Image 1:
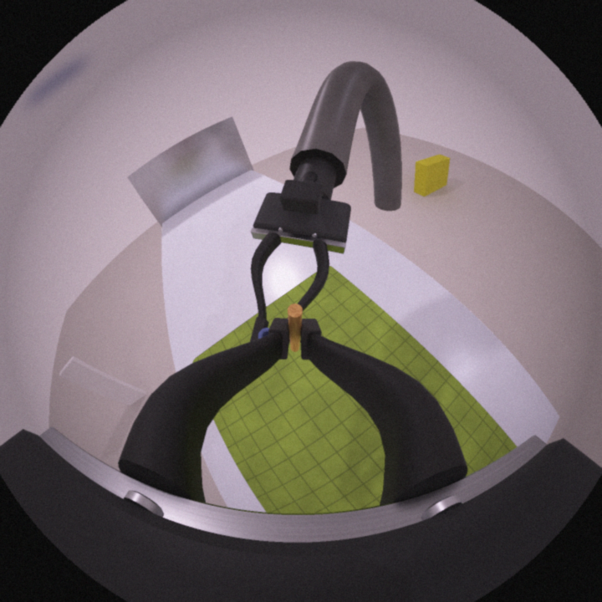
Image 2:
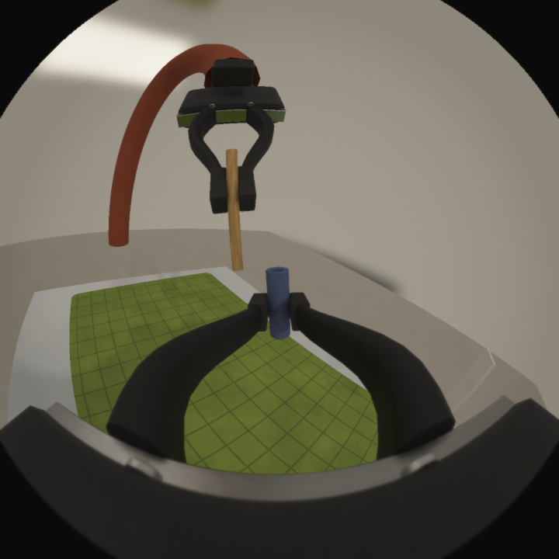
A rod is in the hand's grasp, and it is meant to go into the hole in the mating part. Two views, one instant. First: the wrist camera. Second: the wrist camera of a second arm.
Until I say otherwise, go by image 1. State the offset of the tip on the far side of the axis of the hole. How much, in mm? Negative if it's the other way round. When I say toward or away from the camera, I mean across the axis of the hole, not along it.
-13.7
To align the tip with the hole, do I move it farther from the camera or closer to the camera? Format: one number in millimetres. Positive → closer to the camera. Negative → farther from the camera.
-13.7
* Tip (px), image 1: x=295, y=347
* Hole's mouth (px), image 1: x=266, y=335
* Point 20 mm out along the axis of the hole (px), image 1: x=263, y=327
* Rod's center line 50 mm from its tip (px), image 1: x=295, y=325
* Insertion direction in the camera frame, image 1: [-0.03, 0.43, 0.90]
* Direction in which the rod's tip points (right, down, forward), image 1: [-0.03, 0.43, 0.90]
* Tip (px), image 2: x=237, y=269
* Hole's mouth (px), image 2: x=277, y=269
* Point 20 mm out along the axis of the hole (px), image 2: x=275, y=234
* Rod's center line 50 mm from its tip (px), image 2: x=232, y=183
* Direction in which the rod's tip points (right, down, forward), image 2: [0.03, 0.95, 0.31]
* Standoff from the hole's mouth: 0.2 mm
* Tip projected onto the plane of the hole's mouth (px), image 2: x=238, y=269
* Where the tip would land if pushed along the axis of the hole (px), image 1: x=295, y=347
